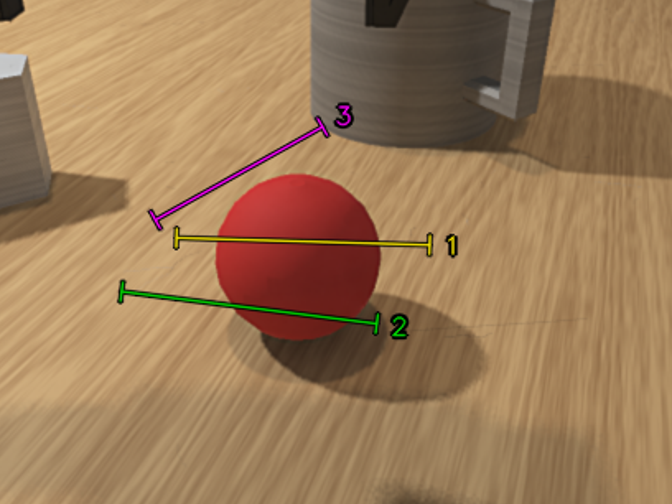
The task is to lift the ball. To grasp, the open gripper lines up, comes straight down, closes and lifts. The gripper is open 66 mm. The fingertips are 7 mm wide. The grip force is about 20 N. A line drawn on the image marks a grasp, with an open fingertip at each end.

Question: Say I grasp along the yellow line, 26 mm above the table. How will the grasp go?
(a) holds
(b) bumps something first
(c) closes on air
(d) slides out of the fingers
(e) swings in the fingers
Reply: a
